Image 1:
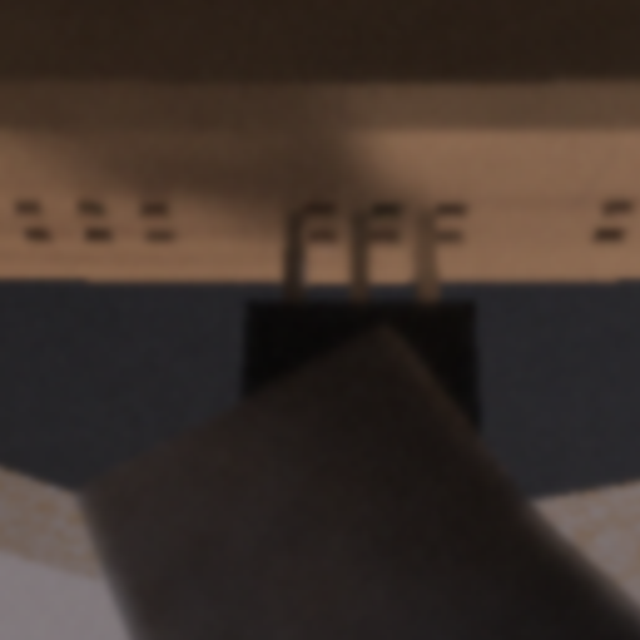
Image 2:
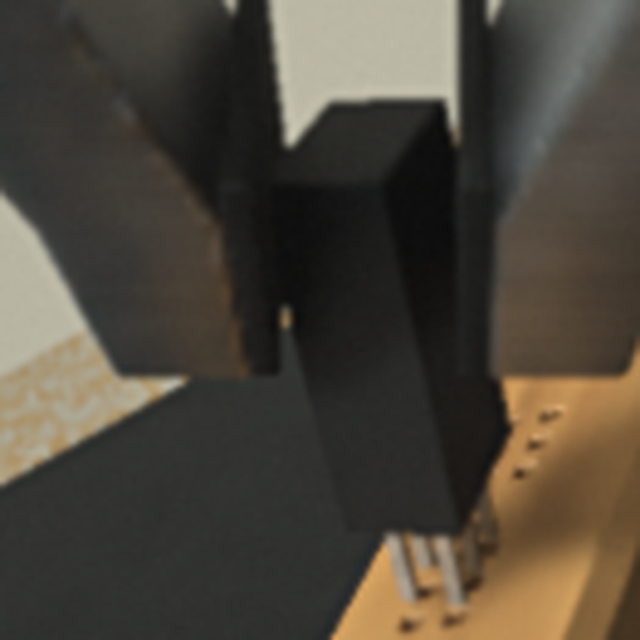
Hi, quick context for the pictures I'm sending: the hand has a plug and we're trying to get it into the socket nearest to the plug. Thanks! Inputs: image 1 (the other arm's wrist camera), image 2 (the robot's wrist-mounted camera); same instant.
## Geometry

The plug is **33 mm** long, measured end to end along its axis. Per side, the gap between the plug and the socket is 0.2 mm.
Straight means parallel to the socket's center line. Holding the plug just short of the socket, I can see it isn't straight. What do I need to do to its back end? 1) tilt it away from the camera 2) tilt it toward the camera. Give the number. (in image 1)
1
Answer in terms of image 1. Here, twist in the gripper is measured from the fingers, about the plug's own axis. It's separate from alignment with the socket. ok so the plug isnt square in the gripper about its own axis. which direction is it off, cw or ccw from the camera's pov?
cw
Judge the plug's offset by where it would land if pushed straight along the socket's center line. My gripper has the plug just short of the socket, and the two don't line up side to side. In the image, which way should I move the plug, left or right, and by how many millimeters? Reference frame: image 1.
Right, 1.3 mm
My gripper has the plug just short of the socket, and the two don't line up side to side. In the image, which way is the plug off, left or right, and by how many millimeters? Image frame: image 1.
Left, 1.3 mm
